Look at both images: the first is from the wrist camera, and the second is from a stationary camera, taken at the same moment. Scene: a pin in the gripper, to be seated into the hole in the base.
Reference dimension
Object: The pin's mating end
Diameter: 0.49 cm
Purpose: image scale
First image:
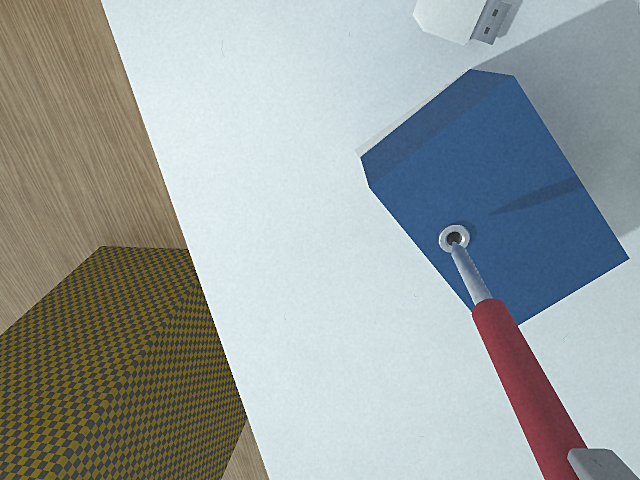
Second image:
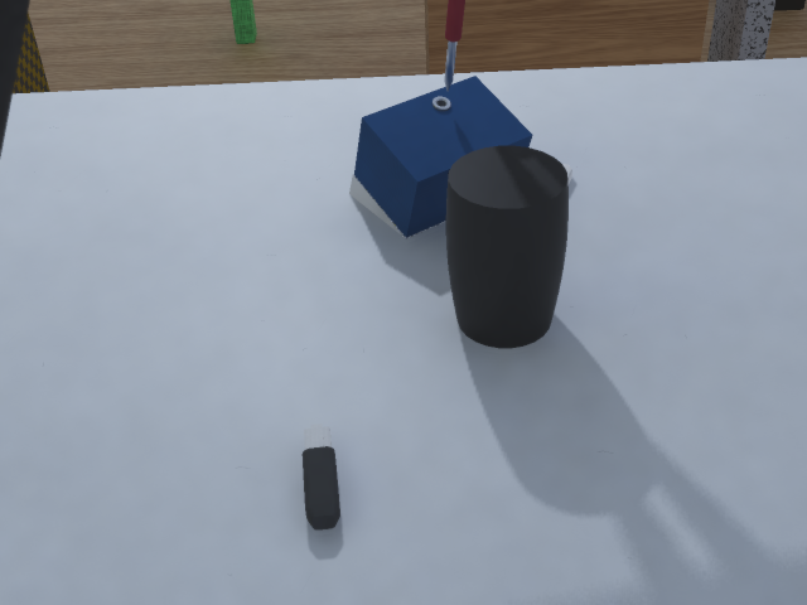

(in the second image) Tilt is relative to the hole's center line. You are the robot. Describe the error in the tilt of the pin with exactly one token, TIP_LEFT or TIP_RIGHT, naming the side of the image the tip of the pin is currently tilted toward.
TIP_RIGHT
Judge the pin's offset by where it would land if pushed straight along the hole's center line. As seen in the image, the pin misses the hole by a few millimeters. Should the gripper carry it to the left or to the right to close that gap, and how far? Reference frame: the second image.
To the left, 1.9 mm
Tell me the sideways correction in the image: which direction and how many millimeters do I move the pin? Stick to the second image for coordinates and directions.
Left, 1.9 mm
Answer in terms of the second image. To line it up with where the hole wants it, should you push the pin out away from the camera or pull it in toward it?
Pull in
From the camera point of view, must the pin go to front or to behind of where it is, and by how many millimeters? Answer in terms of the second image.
To front, 2.5 mm
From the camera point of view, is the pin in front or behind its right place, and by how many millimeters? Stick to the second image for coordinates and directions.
Behind, 2.5 mm
